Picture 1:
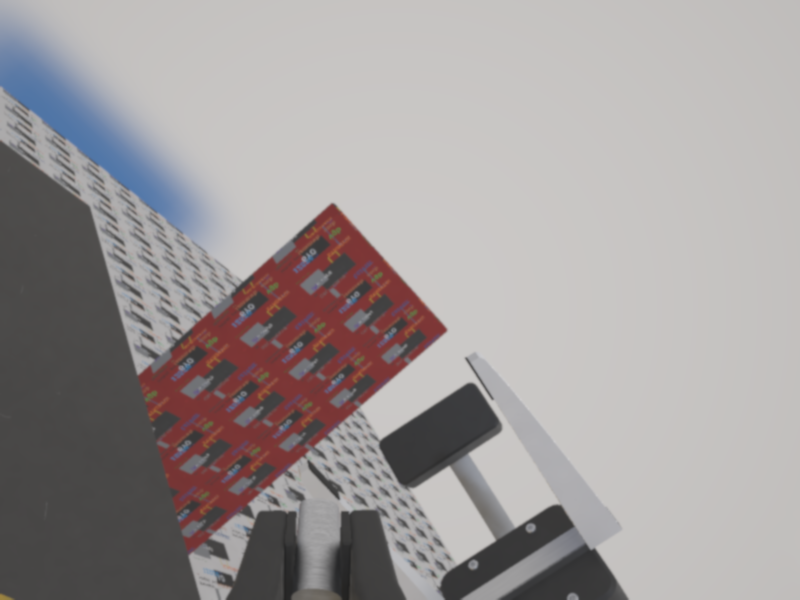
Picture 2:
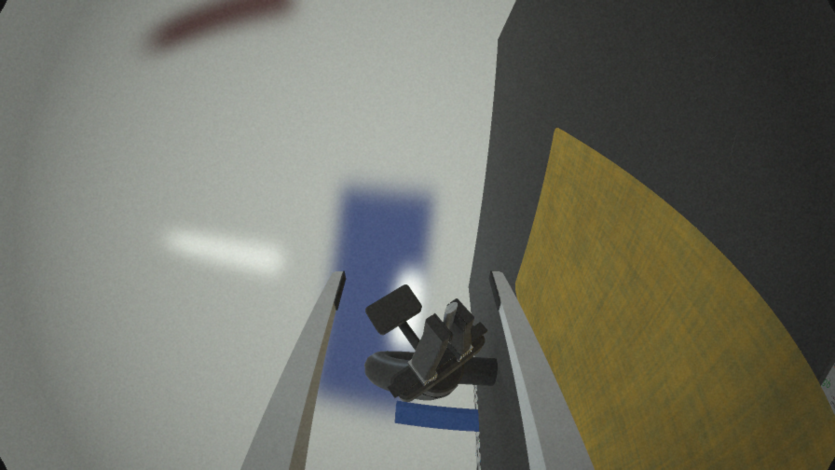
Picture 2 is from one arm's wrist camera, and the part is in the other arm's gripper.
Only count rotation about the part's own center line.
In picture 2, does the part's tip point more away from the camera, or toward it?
Toward
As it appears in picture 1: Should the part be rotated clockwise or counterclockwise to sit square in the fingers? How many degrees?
Counterclockwise, 7 degrees
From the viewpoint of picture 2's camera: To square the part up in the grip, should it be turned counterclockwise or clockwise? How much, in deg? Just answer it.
Clockwise, 7 degrees
